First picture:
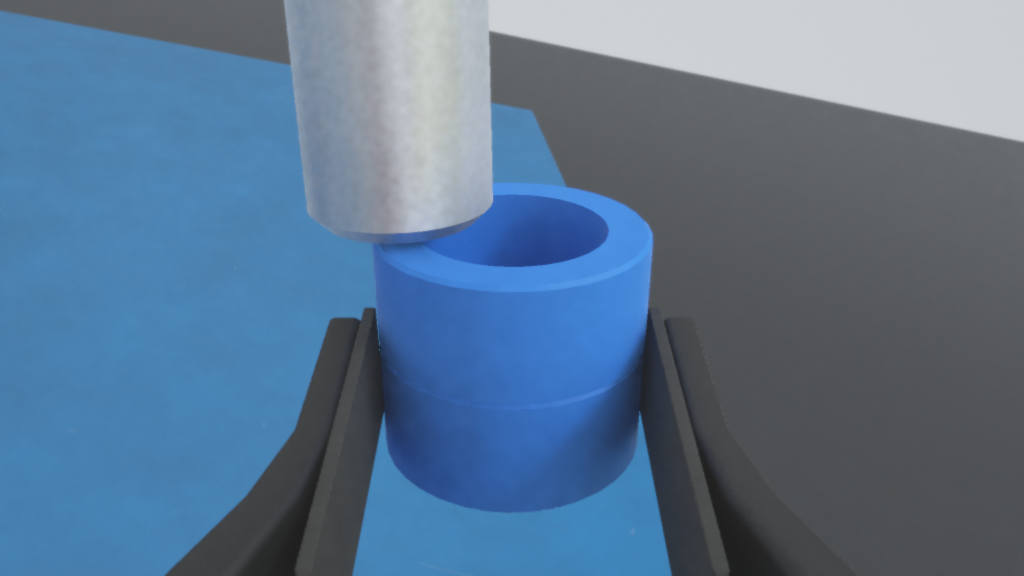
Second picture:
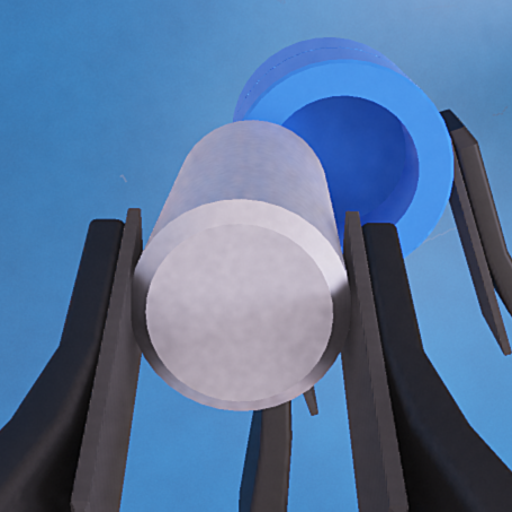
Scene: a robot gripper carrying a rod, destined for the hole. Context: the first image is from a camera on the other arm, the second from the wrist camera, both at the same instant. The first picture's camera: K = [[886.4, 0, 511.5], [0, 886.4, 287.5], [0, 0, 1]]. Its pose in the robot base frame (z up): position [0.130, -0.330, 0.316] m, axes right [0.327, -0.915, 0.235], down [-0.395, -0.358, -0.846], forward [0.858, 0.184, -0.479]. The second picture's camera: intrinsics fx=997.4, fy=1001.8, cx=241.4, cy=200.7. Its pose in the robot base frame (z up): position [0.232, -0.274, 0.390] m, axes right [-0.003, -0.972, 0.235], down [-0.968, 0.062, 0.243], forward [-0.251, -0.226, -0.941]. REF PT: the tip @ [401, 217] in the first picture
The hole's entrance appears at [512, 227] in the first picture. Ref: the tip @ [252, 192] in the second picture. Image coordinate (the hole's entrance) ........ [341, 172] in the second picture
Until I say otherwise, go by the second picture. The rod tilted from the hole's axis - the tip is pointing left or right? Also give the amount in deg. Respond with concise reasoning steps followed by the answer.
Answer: Tip at [252, 192]
30 mm back along its center line: [244, 268]
If it were straight, that would be at [253, 278]
The difference has a component of 9.7 px left
At about 11.08 px/mm, that's 9.7 / 11.08 = 0.9 mm
Its rear end leans asin(0.9 / 30) = 2° that way, so its tip points right
Answer: Right, 2°
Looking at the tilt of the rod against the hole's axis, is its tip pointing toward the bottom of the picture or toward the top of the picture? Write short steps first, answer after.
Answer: Tip at [252, 192]
30 mm back along its center line: [244, 268]
If it were straight, that would be at [253, 278]
The difference has a component of 10.1 px toward the top of the picture
At about 10.51 px/mm, that's 10.1 / 10.51 = 1.0 mm
Its rear end leans asin(1.0 / 30) = 2° that way, so its tip points toward the bottom of the picture
Answer: Down
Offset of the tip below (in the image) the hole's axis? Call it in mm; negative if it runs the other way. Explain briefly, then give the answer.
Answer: Tip at [252, 192], hole at [341, 172]
Gap along the axis ≈ 0.5 mm
Pushed straight in, it lands at [252, 191]
Its miss has a component of 18.5 px toward the bottom of the picture
Scale that way ≈ 8.14 px/mm
Offset = 18.5 / 8.14 = 2.3 mm
Answer: +2.3
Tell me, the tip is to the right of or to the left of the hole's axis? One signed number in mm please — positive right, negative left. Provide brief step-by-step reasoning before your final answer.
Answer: Tip at [252, 192], hole at [341, 172]
Gap along the axis ≈ 0.5 mm
Pushed straight in, it lands at [252, 191]
Its miss has a component of 89.0 px left
Scale that way ≈ 8.37 px/mm
Offset = 89.0 / 8.37 = 10.6 mm
Answer: -10.6
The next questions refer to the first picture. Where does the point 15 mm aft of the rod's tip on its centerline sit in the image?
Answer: [391, 60]
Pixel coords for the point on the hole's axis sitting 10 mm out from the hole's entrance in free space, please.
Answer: [512, 125]
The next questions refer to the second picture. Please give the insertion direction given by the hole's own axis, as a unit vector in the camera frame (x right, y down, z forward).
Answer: [0.01, -0.27, 0.96]
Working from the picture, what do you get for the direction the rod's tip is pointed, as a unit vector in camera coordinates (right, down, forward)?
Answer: [0.03, -0.24, 0.97]
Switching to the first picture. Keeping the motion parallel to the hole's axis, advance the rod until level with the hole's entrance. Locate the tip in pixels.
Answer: [402, 221]
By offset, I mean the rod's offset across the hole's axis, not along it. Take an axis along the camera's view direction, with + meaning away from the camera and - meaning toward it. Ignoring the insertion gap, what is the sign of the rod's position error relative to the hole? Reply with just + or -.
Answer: +
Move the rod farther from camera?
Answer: No
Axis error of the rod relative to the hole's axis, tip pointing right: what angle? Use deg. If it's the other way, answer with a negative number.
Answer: +1
